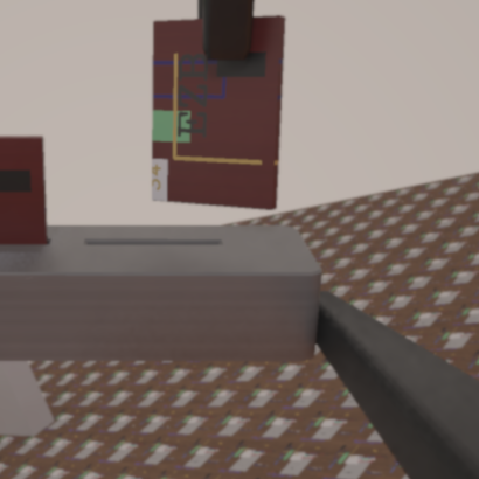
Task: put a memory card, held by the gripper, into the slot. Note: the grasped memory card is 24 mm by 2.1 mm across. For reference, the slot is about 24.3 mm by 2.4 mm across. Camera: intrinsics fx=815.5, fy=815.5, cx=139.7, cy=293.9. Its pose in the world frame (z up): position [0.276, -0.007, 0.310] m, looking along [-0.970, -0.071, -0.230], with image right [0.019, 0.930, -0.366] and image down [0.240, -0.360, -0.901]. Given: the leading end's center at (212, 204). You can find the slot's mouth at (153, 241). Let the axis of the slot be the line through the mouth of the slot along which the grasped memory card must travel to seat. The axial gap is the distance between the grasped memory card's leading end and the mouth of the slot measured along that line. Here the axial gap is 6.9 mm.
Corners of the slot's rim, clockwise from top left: (87, 239), (219, 240), (220, 244), (86, 243)
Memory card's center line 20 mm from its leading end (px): (215, 90)
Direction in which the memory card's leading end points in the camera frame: [0.00, 0.97, 0.24]
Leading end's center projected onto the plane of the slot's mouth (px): (210, 241)
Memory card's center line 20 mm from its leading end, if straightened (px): (215, 91)
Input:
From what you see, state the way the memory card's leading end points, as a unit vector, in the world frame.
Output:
[0.00, -0.37, -0.93]
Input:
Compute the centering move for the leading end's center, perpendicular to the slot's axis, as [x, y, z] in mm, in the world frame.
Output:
[0.3, -9.9, 3.8]
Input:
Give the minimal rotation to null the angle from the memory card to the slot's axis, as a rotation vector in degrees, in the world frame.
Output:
[0, 7, -3]
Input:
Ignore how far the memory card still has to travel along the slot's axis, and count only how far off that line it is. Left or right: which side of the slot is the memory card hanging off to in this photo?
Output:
right
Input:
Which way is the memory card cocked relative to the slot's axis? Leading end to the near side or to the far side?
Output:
Near side
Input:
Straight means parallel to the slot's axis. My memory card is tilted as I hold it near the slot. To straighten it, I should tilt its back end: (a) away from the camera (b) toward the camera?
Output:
b
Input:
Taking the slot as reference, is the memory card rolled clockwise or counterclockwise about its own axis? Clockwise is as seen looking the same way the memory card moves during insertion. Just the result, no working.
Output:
Clockwise
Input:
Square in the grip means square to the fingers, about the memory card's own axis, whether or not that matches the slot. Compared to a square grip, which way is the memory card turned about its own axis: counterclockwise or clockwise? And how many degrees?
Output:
Clockwise, 31°
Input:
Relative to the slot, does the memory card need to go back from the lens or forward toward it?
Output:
Forward toward the lens, 1 mm.
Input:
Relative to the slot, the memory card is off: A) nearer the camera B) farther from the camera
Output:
B
